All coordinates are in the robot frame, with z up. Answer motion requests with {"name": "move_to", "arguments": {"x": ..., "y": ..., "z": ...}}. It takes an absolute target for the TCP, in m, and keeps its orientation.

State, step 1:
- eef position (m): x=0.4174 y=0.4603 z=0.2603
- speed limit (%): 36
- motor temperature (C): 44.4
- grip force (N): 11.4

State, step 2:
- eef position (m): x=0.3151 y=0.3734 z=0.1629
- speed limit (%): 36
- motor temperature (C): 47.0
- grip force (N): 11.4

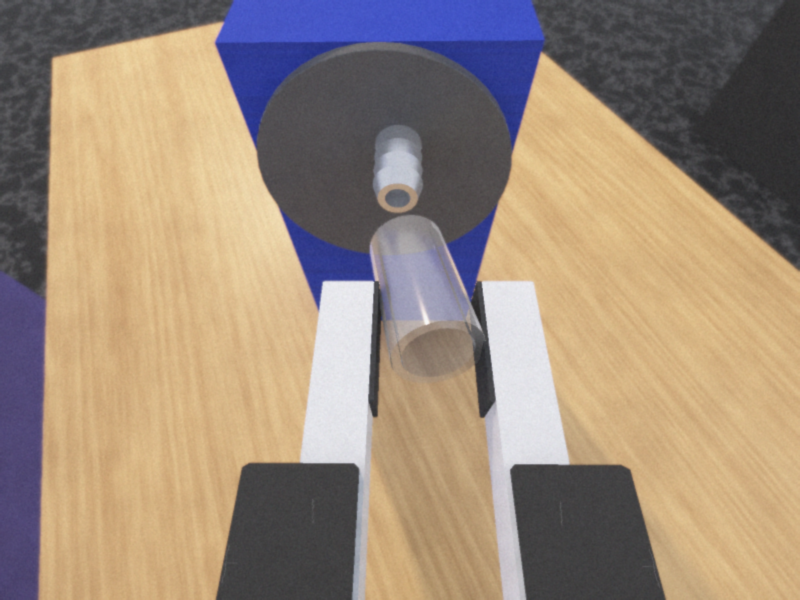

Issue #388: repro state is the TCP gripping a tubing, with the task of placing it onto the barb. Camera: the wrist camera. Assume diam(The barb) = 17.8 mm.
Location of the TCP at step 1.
x=0.4174 y=0.4603 z=0.2603
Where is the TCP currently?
x=0.3151 y=0.3734 z=0.1629
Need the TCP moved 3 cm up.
{"name": "move_to", "arguments": {"x": 0.3151, "y": 0.3734, "z": 0.1929}}
